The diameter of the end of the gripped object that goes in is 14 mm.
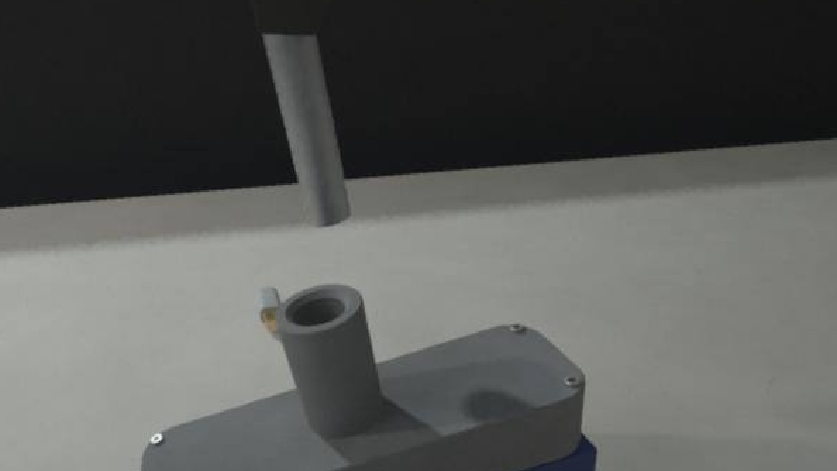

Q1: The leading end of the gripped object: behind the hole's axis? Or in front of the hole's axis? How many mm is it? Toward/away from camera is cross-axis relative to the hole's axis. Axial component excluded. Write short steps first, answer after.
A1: Tip at (329, 217), hole at (317, 307)
Gap along the axis ≈ 7.7 mm
Pushed straight in, it lands at (334, 239)
Its miss has a component of 60.8 px away from the viewer
Scale that way ≈ 1.48 px/mm
Offset = 60.8 / 1.48 = 41.1 mm
=> 41.1 mm behind
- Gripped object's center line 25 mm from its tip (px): (312, 139)
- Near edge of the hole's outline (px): (320, 321)
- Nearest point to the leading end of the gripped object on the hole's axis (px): (311, 282)
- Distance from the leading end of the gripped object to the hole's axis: 42.1 mm
